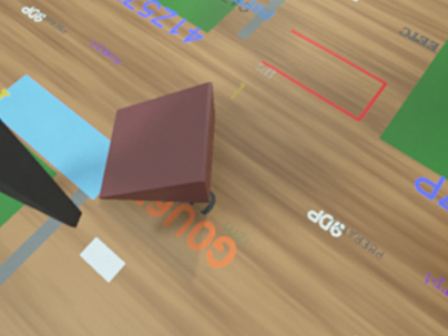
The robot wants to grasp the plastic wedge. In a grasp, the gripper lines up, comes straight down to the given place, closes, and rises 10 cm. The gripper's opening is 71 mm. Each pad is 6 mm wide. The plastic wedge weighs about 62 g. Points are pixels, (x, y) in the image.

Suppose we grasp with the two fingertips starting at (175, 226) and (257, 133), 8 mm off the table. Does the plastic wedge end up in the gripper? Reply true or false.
false
